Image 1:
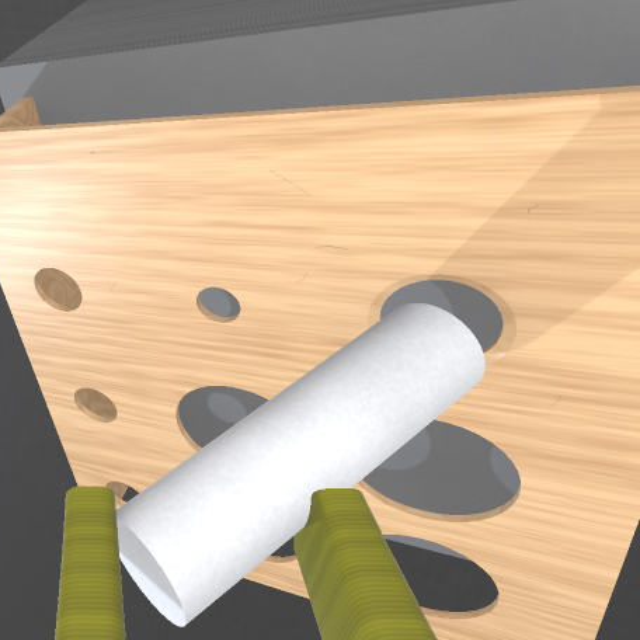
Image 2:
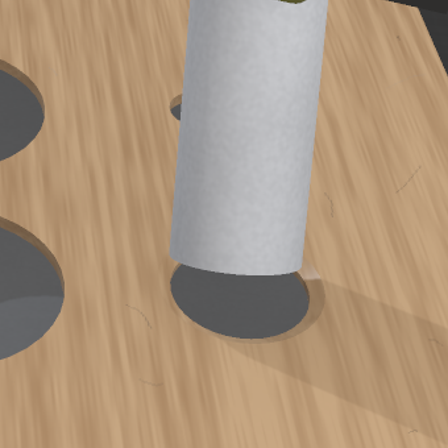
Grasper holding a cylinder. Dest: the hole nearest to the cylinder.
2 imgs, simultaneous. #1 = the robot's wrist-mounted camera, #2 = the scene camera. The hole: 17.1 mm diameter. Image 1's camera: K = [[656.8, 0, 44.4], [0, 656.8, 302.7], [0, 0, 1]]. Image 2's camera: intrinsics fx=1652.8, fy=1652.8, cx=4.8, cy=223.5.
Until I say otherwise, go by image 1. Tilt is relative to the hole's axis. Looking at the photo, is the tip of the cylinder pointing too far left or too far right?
It's pointing too far right.
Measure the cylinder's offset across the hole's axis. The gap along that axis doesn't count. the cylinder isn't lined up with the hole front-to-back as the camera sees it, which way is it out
back, away from the camera
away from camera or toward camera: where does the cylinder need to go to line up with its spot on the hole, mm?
toward camera, 1.2 mm
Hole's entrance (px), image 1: (438, 326)
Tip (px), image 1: (433, 347)
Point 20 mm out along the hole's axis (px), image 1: (423, 415)
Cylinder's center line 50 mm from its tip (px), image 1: (195, 530)
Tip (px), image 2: (235, 259)
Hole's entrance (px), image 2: (240, 284)
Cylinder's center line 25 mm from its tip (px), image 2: (254, 52)
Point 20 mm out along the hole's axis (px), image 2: (266, 155)
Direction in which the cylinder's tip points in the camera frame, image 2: [-0.06, 0.98, 0.21]
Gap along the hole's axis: 3.9 mm
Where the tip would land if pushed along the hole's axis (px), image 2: (230, 283)
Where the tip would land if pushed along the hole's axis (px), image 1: (435, 331)
